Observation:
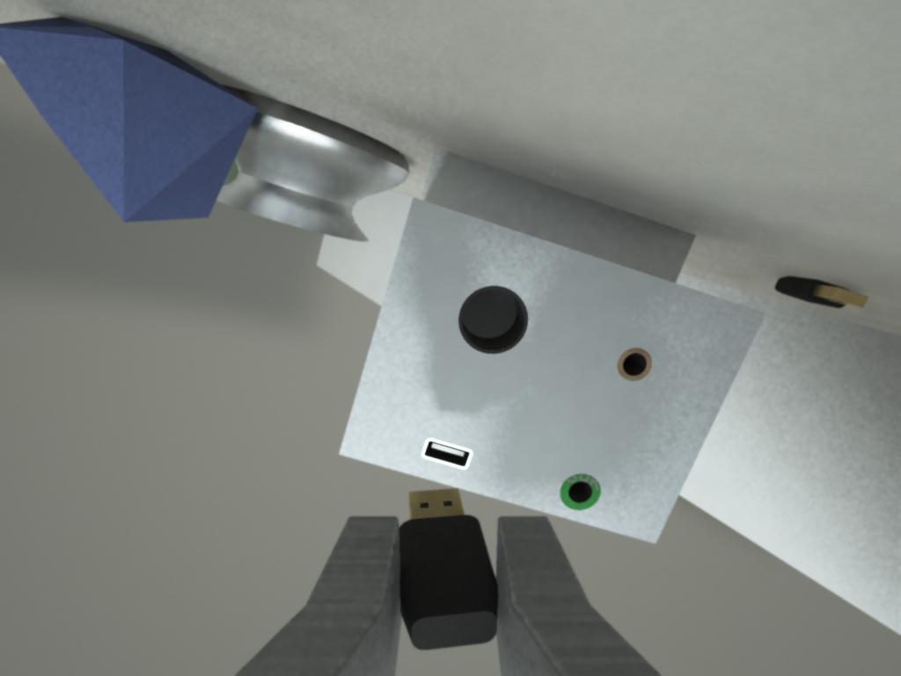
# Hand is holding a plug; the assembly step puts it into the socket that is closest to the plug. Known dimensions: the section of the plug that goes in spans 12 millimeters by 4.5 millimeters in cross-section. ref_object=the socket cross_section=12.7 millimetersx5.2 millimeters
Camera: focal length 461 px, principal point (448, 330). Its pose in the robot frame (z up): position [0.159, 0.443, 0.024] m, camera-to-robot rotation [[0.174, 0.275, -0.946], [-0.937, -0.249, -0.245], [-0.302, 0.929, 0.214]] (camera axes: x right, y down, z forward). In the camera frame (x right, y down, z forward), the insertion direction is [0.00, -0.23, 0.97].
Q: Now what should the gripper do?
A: Tilt the plug's tail end 7 degrees to the left and 3 degrees nearer to the camera, pivoting on its tip. Twist it 18 degrees clockwise, as seen from its tail end. Shift the plug 3.3 mm to the right and 1.3 mm further from the camera. Then push it straight in.
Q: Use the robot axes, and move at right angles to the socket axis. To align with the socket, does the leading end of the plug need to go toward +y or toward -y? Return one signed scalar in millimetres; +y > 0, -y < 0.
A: -3.4
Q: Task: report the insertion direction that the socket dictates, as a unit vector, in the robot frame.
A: [-0.98, -0.18, 0.00]
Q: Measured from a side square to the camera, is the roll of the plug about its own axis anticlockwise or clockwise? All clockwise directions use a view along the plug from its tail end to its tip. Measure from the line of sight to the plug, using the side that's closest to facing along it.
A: clockwise
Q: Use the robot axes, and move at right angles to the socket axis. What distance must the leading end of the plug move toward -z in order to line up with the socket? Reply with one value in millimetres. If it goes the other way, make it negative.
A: -0.3
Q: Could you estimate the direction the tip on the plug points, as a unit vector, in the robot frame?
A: [-1.00, -0.05, -0.01]
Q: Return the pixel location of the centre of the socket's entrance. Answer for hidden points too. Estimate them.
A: (447, 453)
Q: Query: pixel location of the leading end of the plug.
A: (433, 497)
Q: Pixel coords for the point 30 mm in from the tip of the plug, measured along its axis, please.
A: (450, 602)
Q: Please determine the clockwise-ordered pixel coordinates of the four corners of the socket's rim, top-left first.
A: (428, 439), (470, 451), (465, 467), (423, 455)
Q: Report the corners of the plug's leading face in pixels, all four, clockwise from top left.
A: (408, 491), (458, 487), (458, 503), (408, 507)
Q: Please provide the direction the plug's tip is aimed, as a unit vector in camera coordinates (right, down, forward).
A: [-0.13, -0.27, 0.95]
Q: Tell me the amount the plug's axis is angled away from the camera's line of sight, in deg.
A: 36 degrees
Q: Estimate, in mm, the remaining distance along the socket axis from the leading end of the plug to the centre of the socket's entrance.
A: 23.9 mm
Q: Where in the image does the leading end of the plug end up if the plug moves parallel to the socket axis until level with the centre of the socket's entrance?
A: (435, 449)
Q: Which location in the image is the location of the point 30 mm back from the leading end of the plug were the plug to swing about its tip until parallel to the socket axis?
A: (429, 597)
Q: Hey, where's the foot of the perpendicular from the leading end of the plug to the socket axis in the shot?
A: (447, 502)
